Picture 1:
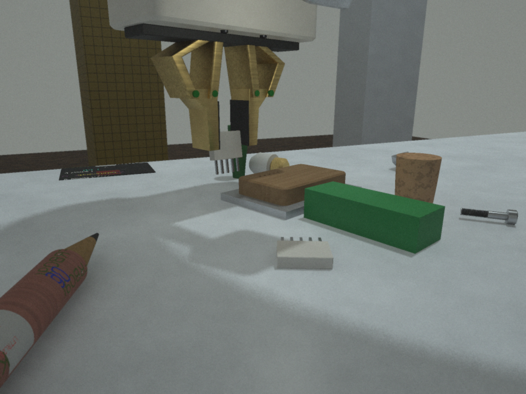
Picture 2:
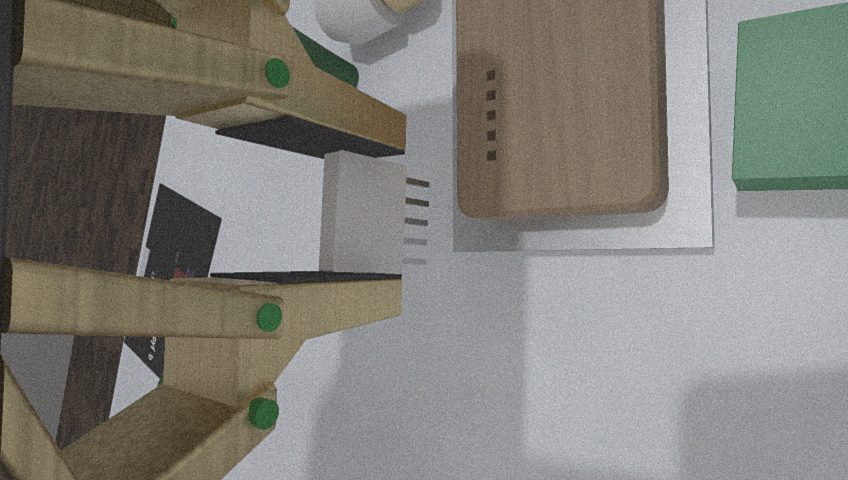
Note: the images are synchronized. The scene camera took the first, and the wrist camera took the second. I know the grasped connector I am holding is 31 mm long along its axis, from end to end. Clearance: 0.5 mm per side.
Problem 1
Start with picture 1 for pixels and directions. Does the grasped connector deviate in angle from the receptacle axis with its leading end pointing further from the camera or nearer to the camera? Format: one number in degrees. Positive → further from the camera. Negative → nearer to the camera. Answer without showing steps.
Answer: -8
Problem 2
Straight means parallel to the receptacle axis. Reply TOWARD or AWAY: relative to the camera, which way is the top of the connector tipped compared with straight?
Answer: AWAY
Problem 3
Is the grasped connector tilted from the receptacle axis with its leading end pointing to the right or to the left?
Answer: Right
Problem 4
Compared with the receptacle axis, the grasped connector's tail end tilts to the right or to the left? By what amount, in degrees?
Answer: Left, 5°
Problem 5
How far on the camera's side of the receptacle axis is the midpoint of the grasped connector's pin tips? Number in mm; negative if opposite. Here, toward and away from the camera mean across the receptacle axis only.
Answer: 5.2
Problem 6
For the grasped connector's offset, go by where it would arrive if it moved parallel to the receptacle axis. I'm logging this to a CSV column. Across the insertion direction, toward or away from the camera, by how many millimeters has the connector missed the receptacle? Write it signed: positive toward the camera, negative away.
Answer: 5.2
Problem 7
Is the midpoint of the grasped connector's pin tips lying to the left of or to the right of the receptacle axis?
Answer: Left
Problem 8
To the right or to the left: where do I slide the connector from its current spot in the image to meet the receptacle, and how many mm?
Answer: To the right, 31.6 mm
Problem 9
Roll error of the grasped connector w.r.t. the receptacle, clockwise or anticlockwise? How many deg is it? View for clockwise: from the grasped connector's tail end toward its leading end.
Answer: Clockwise, 2°
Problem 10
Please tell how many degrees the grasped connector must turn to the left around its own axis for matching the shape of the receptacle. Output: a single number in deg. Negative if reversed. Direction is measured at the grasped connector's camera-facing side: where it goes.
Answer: -2
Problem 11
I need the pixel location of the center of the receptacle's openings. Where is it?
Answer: [269, 174]
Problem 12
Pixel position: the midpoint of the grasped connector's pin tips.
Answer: [228, 172]
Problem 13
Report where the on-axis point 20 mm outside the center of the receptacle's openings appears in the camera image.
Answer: [269, 148]
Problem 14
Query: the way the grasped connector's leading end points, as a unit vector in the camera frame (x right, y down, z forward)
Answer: [0.09, 0.99, 0.14]
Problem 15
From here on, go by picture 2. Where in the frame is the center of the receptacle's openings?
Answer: [490, 115]
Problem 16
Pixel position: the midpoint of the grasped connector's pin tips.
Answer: [425, 223]
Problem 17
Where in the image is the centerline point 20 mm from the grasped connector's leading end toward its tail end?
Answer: [367, 215]
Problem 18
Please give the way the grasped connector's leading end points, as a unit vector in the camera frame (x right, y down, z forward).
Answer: [0.69, 0.06, 0.72]
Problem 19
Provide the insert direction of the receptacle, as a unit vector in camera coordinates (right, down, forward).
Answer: [0.56, 0.04, 0.82]
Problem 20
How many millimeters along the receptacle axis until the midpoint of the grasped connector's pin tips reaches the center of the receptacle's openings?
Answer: 2.1 mm
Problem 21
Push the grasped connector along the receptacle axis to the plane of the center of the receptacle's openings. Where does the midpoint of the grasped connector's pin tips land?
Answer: [430, 223]
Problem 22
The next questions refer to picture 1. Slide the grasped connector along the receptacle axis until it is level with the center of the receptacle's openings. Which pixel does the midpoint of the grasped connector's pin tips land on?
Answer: [228, 175]
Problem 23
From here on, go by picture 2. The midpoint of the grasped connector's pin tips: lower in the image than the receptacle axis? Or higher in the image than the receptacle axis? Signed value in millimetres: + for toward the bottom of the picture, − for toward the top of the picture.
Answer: 30.9
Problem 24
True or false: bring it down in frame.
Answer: False
